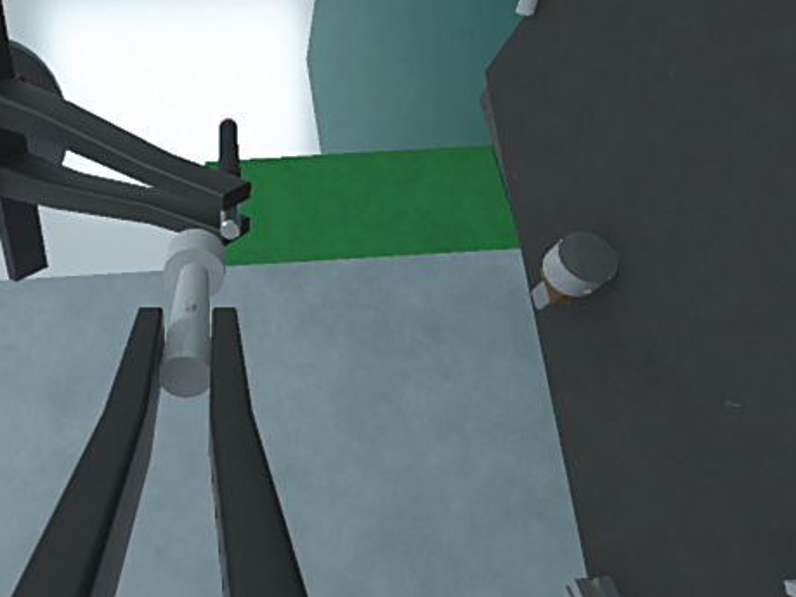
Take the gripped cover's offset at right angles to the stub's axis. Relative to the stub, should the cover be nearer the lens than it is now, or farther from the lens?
Nearer
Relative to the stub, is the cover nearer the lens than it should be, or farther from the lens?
Farther
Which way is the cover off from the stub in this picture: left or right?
left
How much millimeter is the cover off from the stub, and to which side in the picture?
8.8 mm to the left
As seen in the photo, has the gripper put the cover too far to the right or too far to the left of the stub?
It has put it too far to the left.
